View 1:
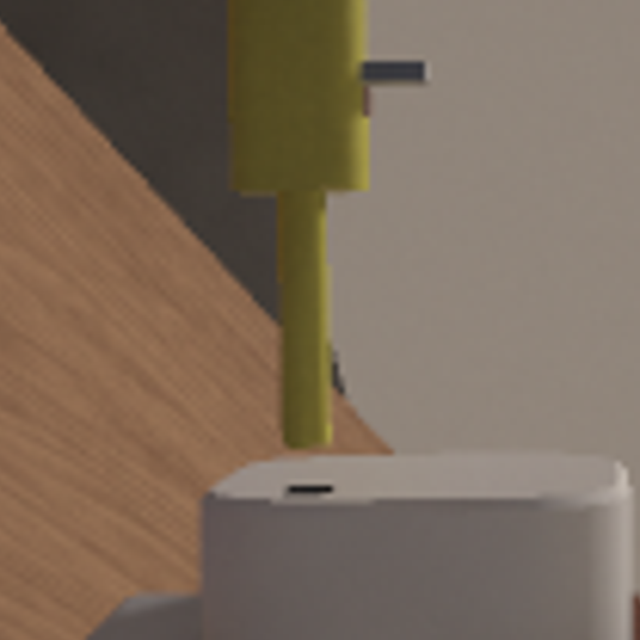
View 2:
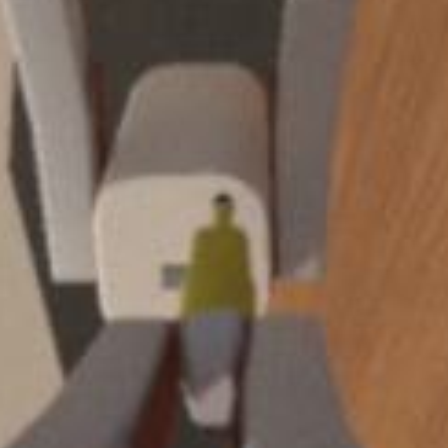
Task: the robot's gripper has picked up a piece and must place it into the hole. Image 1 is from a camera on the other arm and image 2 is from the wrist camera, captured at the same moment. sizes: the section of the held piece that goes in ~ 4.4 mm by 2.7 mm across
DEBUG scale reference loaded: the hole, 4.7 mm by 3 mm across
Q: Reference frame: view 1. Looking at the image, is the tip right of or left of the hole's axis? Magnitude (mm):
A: 0.0 mm
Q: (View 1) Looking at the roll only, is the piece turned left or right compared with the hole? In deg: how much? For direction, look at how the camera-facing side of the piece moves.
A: Can't tell exactly from this view: probably between 21.0° left and 10.0° right. I'd look again from closer, or from another side.
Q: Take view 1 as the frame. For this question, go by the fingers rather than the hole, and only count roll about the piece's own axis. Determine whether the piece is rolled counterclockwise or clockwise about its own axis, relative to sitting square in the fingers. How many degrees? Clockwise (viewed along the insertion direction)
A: Can't tell exactly from this view: somewhere between 16.0° clockwise and 15.0° counterclockwise. A closer look or another angle would help.
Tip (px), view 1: (306,444)
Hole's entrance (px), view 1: (307,490)
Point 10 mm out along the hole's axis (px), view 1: (304,323)
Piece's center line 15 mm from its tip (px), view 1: (301,193)
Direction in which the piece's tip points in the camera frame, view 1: [0.01, 1.00, 0.06]
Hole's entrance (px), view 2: (223,207)
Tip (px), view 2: (223,214)
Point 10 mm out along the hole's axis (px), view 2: (222,233)
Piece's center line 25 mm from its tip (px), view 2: (219,285)
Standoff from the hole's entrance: 2.8 mm
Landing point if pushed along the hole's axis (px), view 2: (223,208)
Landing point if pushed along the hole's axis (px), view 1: (307,490)
